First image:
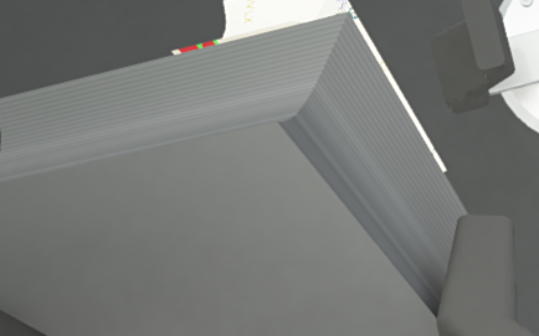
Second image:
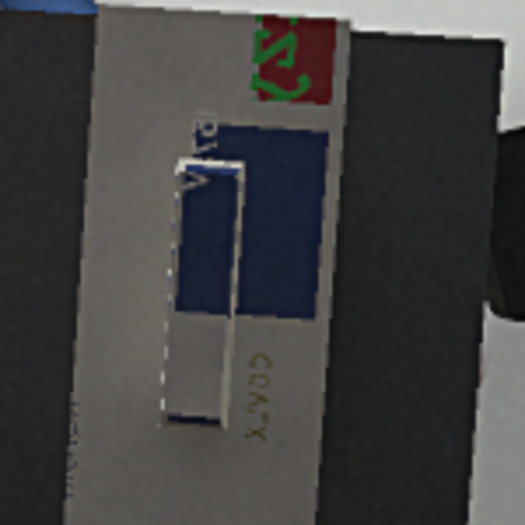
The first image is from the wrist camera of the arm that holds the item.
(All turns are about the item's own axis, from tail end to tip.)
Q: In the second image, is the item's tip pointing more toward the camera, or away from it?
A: Toward
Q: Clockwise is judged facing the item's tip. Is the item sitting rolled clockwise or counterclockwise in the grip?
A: Clockwise
